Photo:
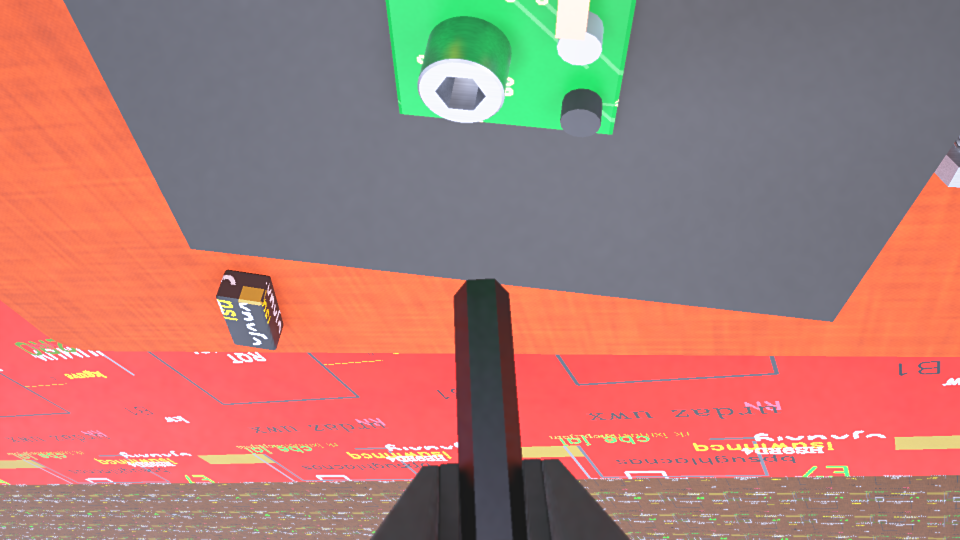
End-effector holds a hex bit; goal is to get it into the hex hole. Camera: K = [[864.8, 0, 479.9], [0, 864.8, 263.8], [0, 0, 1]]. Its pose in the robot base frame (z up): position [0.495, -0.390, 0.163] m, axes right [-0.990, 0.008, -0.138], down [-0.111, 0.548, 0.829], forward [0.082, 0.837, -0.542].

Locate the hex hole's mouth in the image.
[460, 93]
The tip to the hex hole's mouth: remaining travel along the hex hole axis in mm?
36 mm
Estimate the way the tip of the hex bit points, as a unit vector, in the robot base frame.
[0.18, 0.12, -0.98]
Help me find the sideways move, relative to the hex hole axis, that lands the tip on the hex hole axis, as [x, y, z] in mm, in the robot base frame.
[8.4, -0.2, 0.0]
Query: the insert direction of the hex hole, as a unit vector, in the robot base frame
[0.00, 0.00, -1.00]
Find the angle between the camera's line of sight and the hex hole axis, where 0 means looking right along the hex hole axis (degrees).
46
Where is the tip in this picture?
[481, 292]
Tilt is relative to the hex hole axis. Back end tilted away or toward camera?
toward
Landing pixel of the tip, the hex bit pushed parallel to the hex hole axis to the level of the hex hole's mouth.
[512, 99]
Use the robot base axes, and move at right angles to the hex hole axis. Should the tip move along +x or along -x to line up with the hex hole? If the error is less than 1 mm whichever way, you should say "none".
+x
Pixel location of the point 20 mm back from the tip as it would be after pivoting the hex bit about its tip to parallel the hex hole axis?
[459, 428]
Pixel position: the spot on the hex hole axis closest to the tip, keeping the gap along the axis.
[420, 284]
